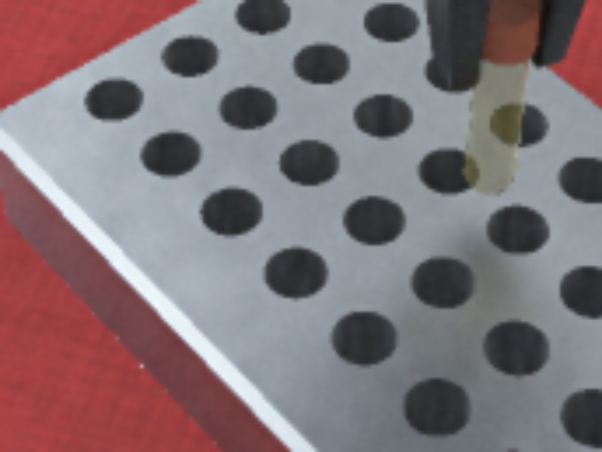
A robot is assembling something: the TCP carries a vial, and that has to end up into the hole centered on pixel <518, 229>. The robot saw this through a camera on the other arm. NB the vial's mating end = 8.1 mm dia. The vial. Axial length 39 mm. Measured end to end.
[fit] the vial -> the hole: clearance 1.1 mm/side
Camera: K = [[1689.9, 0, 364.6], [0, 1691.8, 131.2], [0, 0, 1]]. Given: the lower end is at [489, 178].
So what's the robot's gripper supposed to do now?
Shift the vial 6 mm right and 2 mm to the near side. Then guide it straight in.
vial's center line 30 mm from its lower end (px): [503, 45]
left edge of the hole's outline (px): [486, 225]
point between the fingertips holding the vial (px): [497, 61]
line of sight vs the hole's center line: 40°
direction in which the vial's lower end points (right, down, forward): [-0.01, 0.68, 0.74]
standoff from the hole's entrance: 10 mm
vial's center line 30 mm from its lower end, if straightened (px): [503, 45]
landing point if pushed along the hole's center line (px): [485, 216]
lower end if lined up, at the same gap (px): [522, 191]
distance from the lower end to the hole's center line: 6 mm
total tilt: 0°
